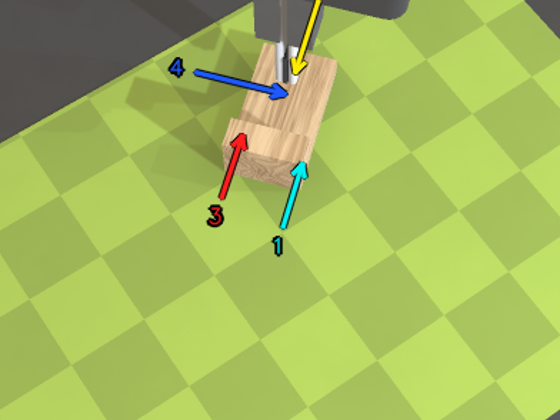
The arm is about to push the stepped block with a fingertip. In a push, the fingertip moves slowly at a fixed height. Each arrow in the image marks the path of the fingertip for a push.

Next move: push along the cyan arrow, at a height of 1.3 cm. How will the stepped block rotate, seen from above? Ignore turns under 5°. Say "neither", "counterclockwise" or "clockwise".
counterclockwise
